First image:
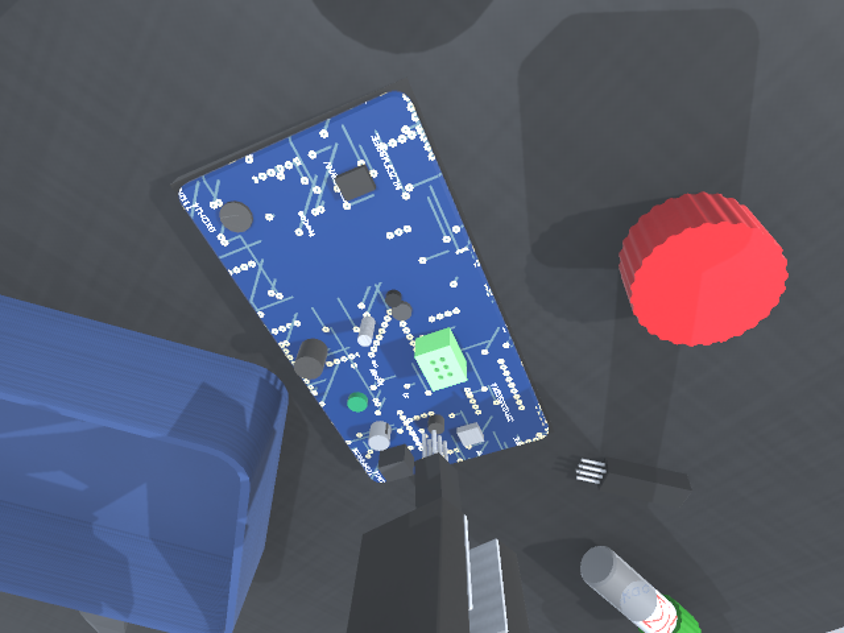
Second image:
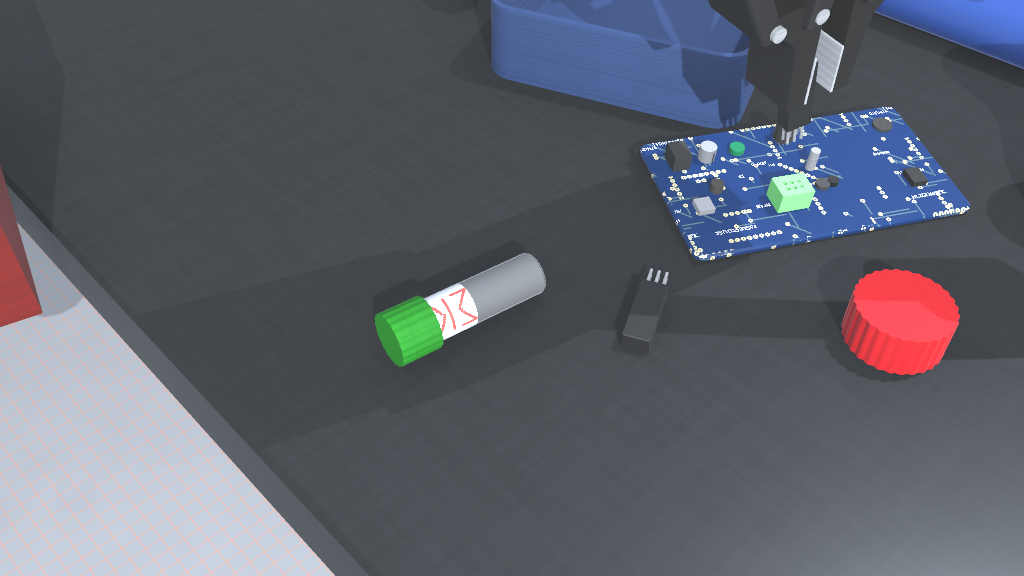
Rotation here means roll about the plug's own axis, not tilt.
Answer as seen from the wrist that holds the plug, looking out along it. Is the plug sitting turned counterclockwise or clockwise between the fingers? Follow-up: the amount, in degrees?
Clockwise, 8.9°

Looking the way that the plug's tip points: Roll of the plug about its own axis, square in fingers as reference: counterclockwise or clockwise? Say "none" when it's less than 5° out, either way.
Clockwise

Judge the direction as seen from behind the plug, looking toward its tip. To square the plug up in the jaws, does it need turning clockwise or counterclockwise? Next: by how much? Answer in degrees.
Counterclockwise, 8.9°
